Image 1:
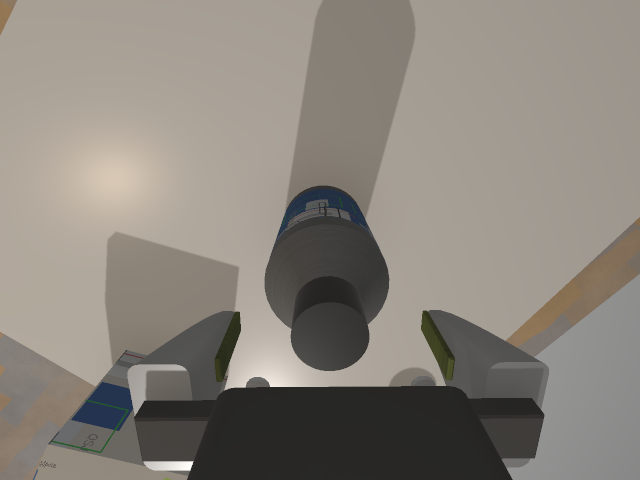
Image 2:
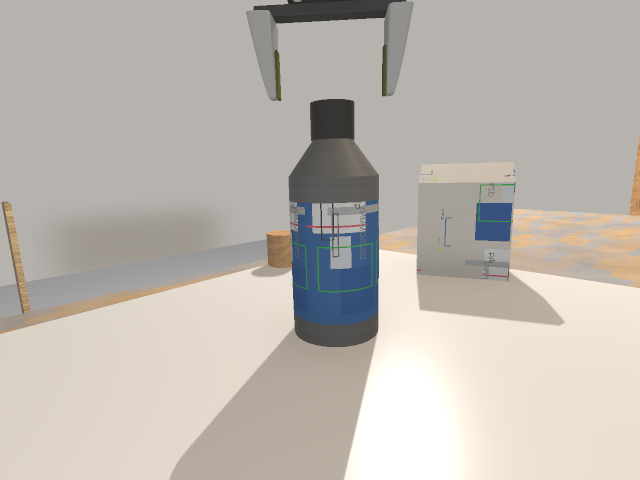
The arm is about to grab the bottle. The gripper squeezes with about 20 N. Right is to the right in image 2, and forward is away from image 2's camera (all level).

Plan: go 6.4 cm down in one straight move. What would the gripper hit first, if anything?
The bottle
